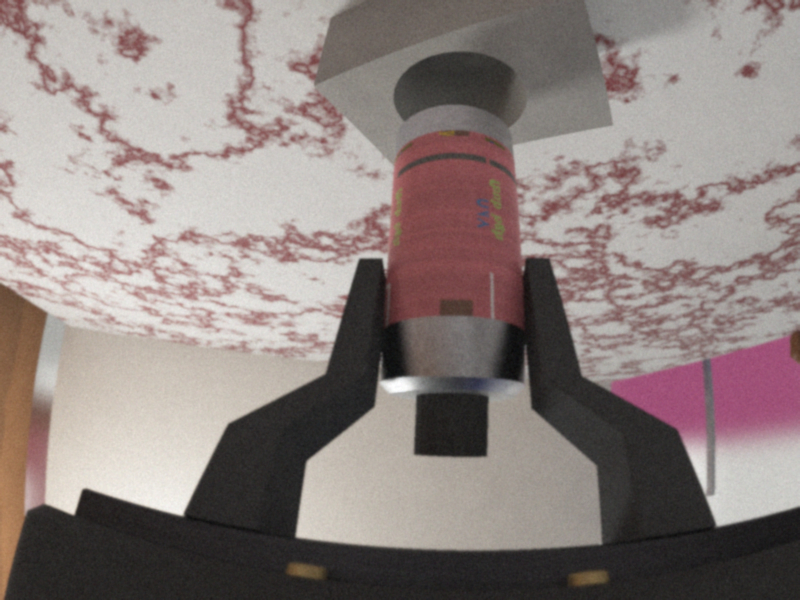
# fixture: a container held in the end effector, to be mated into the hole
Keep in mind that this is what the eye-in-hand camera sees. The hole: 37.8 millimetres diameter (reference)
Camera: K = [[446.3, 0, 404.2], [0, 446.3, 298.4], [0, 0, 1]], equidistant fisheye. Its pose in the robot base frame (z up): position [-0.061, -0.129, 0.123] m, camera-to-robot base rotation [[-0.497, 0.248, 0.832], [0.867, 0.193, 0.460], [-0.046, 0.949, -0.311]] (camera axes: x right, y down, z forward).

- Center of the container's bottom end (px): [454, 137]
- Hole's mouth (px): [460, 101]
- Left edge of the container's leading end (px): [404, 138]
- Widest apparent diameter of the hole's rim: 133 px
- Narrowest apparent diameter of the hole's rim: 90 px
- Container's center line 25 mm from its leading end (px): [454, 223]
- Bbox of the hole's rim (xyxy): [394, 51, 526, 141]
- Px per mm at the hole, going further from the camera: 2.4
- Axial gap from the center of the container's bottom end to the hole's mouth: 0.0170 m
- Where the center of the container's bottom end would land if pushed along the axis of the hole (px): [453, 91]
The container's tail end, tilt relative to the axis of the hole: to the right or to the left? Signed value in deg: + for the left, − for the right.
0
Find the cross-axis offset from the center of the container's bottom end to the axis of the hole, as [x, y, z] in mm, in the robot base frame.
[2.1, 3.9, 0.0]
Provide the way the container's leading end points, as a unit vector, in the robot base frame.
[0.00, 0.00, -1.00]
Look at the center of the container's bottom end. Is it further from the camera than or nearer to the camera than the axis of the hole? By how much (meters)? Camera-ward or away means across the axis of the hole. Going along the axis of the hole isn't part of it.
0.0040 m nearer
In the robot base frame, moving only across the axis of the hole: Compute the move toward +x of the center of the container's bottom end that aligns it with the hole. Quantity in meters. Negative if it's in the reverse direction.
0.0021
